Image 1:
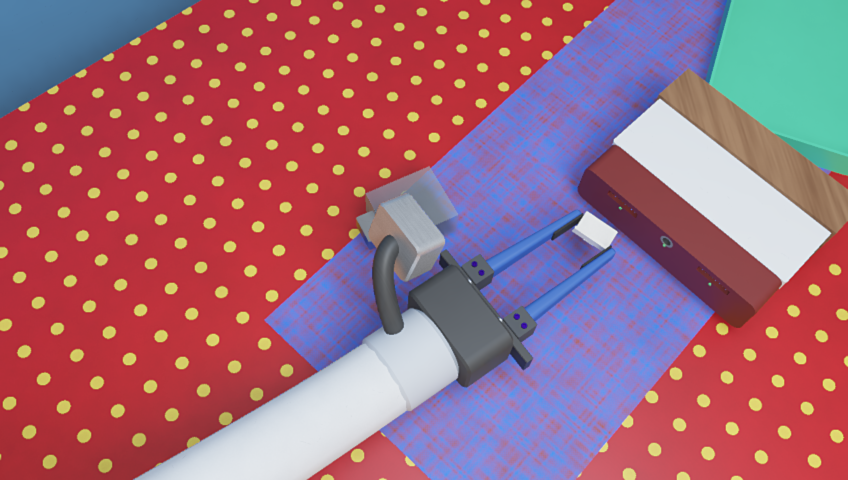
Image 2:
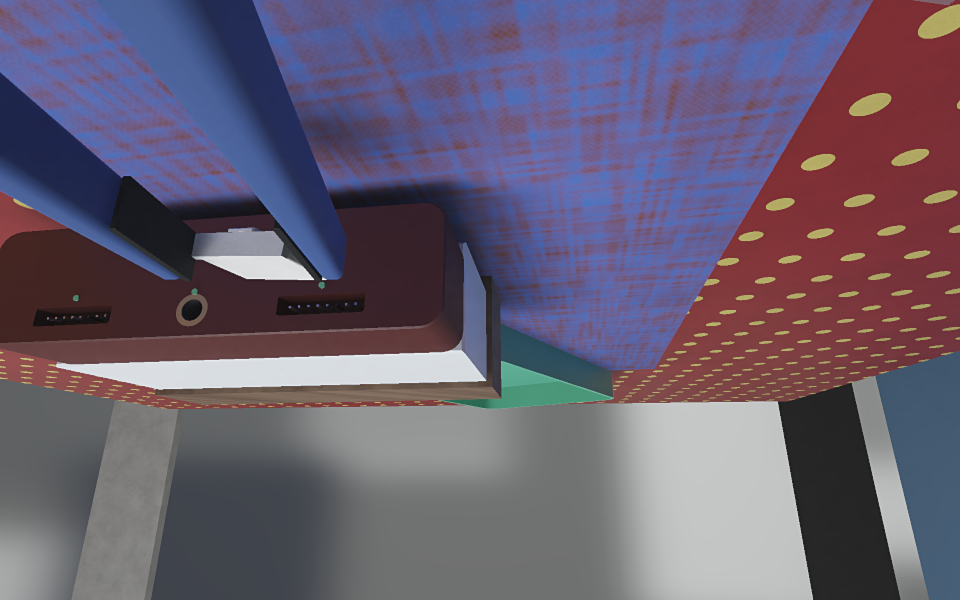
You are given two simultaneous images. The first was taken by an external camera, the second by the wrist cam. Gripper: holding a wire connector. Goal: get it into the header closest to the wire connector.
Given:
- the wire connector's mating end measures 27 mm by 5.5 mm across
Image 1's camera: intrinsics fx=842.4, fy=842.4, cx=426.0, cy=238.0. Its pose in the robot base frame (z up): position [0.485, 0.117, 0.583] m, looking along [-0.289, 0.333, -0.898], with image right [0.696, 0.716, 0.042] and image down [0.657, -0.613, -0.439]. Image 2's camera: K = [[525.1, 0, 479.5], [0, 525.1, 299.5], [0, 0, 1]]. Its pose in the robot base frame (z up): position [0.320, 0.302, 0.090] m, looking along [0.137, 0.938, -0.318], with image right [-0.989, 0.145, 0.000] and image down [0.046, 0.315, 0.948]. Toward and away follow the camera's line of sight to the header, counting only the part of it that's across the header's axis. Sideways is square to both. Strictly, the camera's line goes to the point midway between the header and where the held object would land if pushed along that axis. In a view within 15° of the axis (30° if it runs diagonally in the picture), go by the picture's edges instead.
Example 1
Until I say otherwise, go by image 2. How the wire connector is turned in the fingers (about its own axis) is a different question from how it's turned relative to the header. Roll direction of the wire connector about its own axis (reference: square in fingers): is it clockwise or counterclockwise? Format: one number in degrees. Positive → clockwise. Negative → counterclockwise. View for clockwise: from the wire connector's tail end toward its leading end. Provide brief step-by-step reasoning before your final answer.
Across its leading end, its midline runs from [285, 279] to [290, 260]
Square in the fingers, that would run from [287, 279] to [289, 260]
So it's rolled about 8° clockwise
So: 8

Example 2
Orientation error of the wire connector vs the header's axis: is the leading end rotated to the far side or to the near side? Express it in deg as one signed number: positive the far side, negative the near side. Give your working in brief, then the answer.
If it were straight, the wire connector would be seen about 36° from end-on
It's seen about 46° from end-on
Its tail end leans 46 - 36 = 10° to the far side, so its leading end points to the near side
So: -10

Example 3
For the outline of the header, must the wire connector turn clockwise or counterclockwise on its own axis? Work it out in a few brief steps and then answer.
Across its leading end, its midline runs from [285, 279] to [290, 260]
Matched to the header, that would run from [287, 279] to [289, 260]
So it's rolled about 8° clockwise
So: Counterclockwise

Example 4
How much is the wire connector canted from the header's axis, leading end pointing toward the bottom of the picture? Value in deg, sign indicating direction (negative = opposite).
-8
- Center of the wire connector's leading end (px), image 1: [600, 222]
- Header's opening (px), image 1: [622, 204]
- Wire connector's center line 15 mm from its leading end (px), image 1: [591, 237]
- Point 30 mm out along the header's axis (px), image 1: [595, 228]
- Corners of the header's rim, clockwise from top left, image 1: [609, 190], [637, 214], [635, 218], [607, 194]
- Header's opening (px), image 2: [320, 303]
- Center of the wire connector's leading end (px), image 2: [288, 269]
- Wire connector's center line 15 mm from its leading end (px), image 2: [244, 248]
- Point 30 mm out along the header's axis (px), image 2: [267, 266]
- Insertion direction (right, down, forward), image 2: [0.14, 0.31, 0.94]
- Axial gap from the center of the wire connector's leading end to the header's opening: 22.4 mm
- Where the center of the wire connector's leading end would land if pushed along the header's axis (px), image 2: [324, 297]
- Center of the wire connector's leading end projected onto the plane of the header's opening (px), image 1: [620, 204]

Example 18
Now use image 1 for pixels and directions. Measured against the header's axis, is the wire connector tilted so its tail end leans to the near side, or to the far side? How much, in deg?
Near side, 3°
